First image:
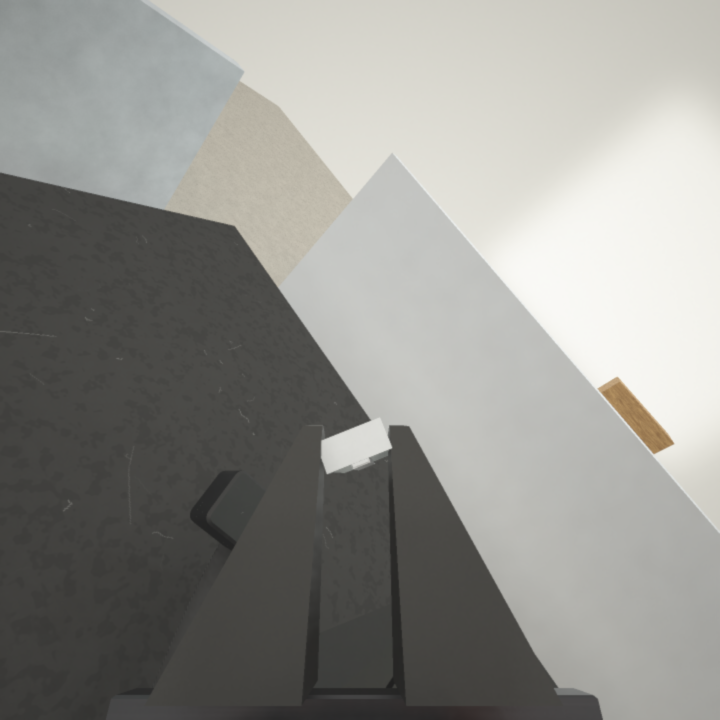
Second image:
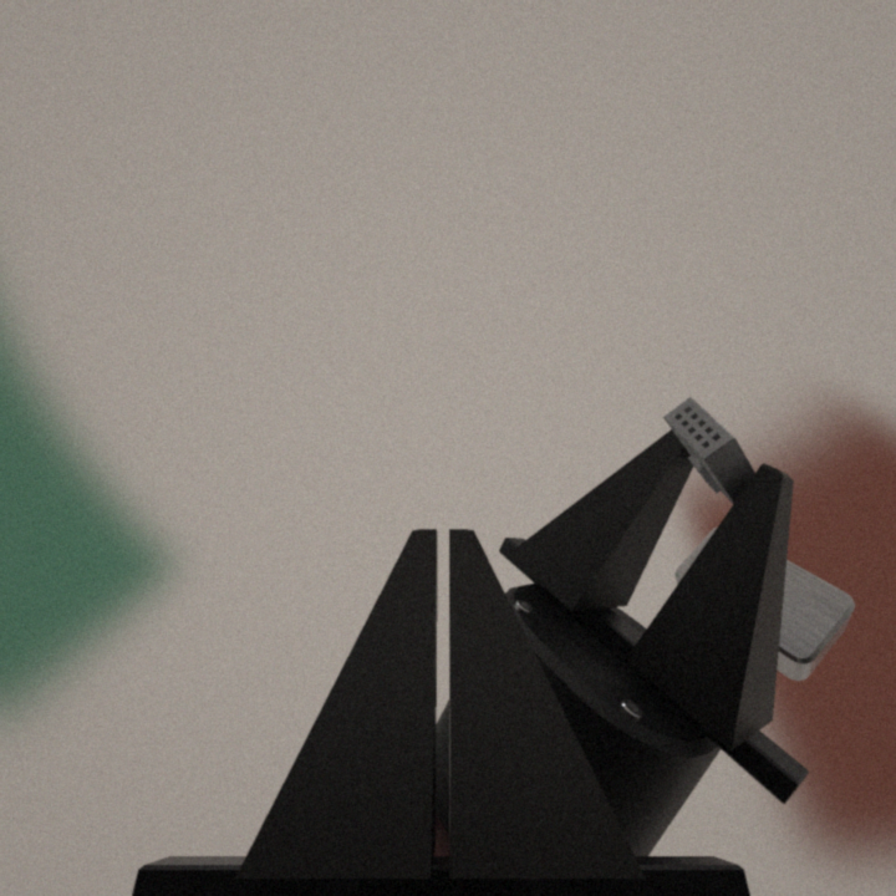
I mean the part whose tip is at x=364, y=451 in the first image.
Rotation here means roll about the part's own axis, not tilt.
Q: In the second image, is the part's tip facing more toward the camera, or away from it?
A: Toward
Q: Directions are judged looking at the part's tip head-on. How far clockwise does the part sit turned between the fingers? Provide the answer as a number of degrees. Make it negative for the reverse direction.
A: 21
